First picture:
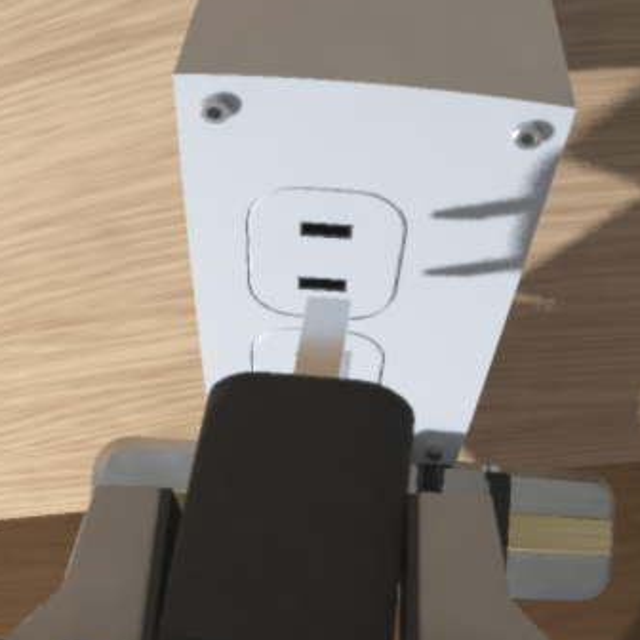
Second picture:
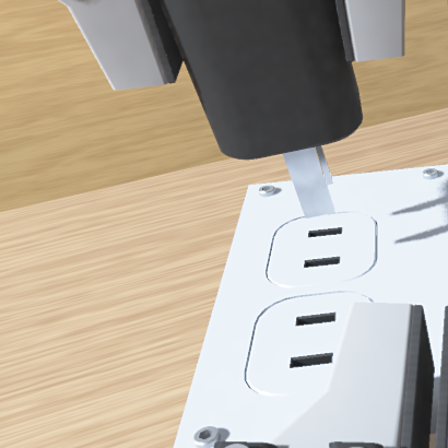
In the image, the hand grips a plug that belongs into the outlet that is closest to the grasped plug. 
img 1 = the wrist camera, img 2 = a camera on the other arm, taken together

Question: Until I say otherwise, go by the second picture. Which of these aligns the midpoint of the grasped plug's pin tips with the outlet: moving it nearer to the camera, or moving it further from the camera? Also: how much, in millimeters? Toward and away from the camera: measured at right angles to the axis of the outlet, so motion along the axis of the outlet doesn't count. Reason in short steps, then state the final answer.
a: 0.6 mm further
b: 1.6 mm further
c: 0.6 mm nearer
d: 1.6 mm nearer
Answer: The second picture: tip at [320, 200], outlet at [323, 246]
The first picture: tip at [331, 325], outlet at [324, 258]
Let g be the gap along the axis, d the offset away from the second picture's camera, and s the offset to the right in the second picture
s ≈ 1.6 mm
In the second picture it looks 10.0 mm out along the axis: 0.86 g + 0.51 d = 10.0
In the first picture it looks 10.1 mm out along the axis: 0.73 g - 0.67 d - 0.12 s = 10.1
Solving: g = 12.6 mm, d = -1.6 mm
Answer: b

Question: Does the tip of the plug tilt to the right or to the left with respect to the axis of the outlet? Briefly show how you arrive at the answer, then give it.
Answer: Tip at [320, 200]
30 mm back along its center line: [275, 65]
If it were straight, that would be at [287, 62]
The difference has a component of 12.7 px to the left
At about 5.36 px/mm, that's 12.7 / 5.36 = 2.4 mm
Its back end leans asin(2.4 / 30) = 5° that way, so its tip points to the right
Answer: Right

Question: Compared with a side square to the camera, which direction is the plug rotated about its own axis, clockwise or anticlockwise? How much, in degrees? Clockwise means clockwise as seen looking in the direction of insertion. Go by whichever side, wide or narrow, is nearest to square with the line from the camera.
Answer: Clockwise, 8°

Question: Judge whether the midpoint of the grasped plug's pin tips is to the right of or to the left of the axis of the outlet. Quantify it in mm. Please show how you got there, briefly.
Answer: Tip at [320, 200], outlet at [323, 246]
Gap along the axis ≈ 12.6 mm
Pushed straight in, it lands at [331, 248]
Its miss has a component of 7.0 px to the right
Scale that way ≈ 4.48 px/mm
Offset = 7.0 / 4.48 = 1.6 mm
Answer: Right, 1.6 mm

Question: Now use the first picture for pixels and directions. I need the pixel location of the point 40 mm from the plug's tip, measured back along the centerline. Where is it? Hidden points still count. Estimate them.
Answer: [292, 572]

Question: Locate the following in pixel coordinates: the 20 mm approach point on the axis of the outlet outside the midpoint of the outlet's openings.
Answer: [316, 359]

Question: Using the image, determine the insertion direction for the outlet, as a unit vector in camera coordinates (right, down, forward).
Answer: [0.02, -0.90, 0.44]

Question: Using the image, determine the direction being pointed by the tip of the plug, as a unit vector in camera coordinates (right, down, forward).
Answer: [0.10, -0.90, 0.42]

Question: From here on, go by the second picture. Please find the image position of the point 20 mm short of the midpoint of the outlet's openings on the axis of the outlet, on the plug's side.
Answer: [304, 167]

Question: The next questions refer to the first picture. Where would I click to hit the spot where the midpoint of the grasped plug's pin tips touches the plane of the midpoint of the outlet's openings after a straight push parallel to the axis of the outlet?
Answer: [335, 264]

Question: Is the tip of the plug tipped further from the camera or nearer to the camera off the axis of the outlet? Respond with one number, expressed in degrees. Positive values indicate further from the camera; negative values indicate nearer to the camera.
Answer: -1
